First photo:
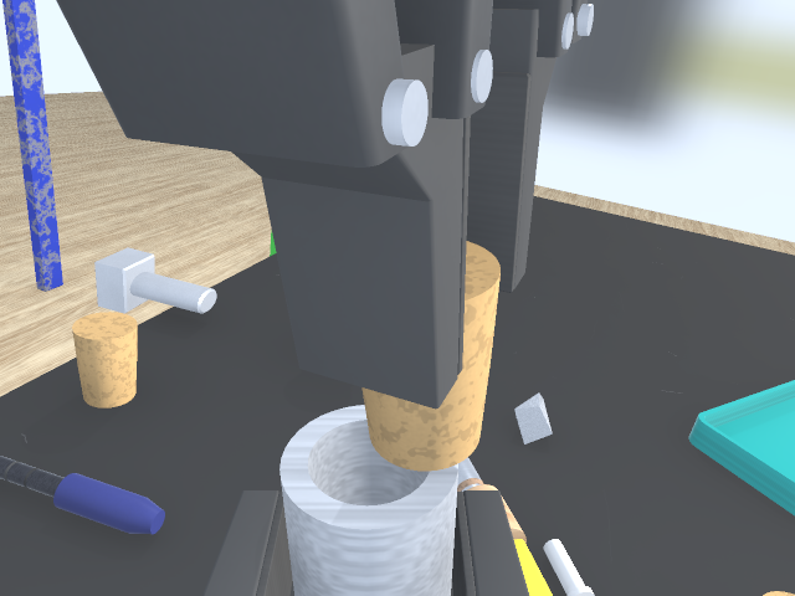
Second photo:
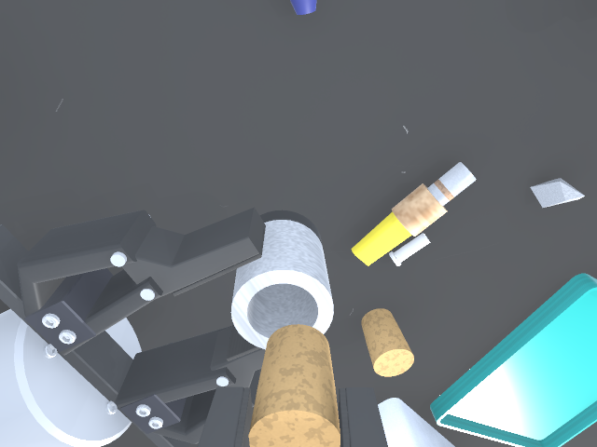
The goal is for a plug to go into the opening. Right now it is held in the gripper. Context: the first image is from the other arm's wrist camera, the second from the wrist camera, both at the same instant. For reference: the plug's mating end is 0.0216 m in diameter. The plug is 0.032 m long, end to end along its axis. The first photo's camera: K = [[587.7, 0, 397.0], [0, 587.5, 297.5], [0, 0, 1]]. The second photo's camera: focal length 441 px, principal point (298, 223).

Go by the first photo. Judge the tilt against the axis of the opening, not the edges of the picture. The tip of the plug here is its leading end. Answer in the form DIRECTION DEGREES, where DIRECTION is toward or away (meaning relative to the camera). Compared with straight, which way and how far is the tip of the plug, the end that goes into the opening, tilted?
away 4
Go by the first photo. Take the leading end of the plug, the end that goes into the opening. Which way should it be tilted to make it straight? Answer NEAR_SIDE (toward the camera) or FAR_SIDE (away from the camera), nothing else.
NEAR_SIDE
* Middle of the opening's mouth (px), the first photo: (369, 458)
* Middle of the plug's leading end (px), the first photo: (424, 429)
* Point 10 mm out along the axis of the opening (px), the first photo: (368, 414)
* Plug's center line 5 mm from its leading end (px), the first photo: (424, 407)
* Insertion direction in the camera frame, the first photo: [0.00, 0.89, 0.45]
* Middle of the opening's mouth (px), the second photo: (282, 312)
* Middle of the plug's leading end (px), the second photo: (297, 348)
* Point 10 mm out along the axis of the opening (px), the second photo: (283, 334)
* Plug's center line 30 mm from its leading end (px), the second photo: (294, 434)
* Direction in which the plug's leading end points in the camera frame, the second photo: [0.02, -0.46, 0.89]
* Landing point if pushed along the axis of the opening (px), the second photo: (297, 333)
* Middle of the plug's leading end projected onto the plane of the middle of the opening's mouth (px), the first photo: (423, 458)
